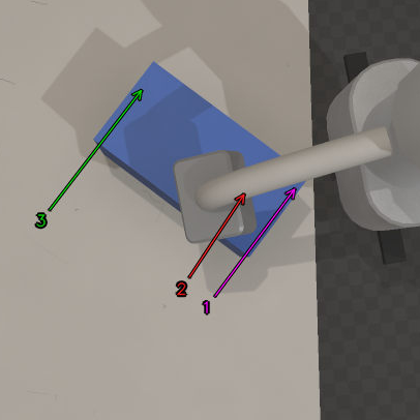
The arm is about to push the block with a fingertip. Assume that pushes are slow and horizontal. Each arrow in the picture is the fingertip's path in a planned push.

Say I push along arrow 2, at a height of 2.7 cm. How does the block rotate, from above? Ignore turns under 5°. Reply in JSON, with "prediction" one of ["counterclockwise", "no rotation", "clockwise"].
{"prediction": "counterclockwise"}
